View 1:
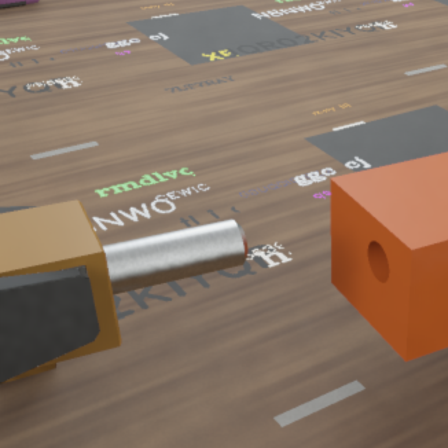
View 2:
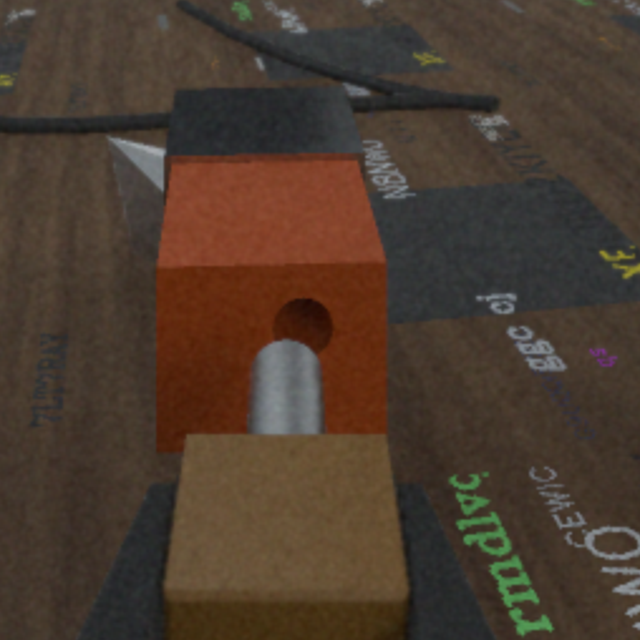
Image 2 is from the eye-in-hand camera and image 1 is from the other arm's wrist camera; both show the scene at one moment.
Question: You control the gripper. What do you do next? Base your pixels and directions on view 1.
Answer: Swing the held part's back end 2 deg toward the camera, pivoting on its leading end. Shift the held part 11.2 mm down in the image and 2.7 mm away from the camera. Then slide it straight in.
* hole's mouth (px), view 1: x=378, y=261
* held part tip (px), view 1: x=241, y=241
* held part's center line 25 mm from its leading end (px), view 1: x=110, y=270
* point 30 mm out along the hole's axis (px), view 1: x=247, y=298
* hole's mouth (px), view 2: x=303, y=328
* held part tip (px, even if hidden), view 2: x=286, y=371
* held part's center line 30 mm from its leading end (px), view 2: x=286, y=557
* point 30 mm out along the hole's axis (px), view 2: x=318, y=463
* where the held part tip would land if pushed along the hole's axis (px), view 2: x=277, y=258
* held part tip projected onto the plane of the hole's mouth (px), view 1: x=370, y=209
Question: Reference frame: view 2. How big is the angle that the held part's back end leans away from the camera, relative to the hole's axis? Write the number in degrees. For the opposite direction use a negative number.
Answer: 0
